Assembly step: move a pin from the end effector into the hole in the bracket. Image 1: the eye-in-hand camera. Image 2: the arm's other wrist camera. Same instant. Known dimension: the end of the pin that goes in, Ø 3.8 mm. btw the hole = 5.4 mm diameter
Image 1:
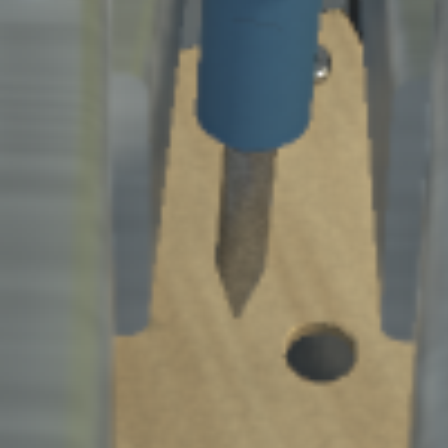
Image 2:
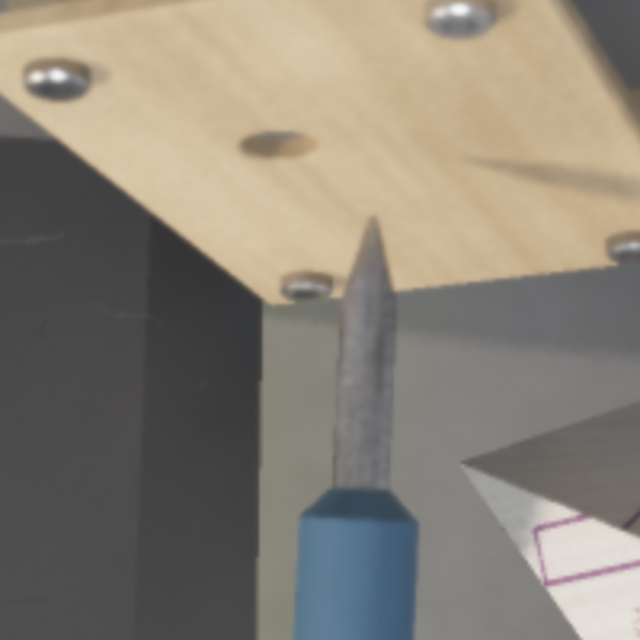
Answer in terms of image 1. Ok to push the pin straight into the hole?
No. Swing the pin's back end 3 degrees left and 13 degrees closer to the camera, pivoting on its tip. Shift the pin 0.64 cm right. Then guide it straight in.
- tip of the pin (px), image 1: x=236, y=315
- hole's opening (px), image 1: x=320, y=350
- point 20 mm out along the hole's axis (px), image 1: x=329, y=207
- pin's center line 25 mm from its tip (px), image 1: x=257, y=60
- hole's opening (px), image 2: x=280, y=147
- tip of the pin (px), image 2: x=373, y=216
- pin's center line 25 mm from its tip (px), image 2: x=355, y=593
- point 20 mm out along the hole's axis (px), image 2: x=275, y=430
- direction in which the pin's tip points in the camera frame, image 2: [0.05, -0.98, 0.19]
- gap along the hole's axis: 0.50 cm
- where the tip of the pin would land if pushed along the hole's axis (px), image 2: x=372, y=148
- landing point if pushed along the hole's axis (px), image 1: x=236, y=348
